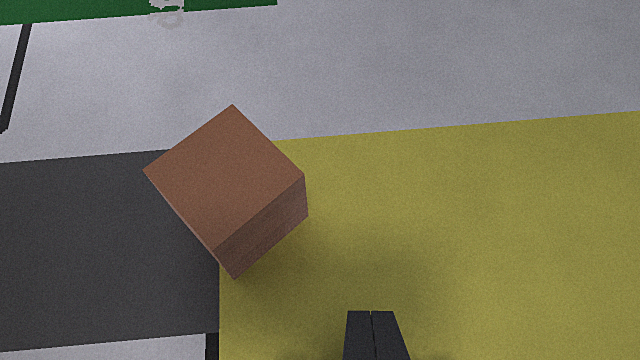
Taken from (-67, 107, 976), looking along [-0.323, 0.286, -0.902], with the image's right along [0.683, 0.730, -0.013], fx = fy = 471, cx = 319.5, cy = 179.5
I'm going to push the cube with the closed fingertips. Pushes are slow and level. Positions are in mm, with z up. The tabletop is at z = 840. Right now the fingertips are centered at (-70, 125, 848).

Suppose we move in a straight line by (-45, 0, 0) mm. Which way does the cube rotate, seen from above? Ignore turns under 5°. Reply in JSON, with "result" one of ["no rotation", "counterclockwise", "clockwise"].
{"result": "no rotation"}
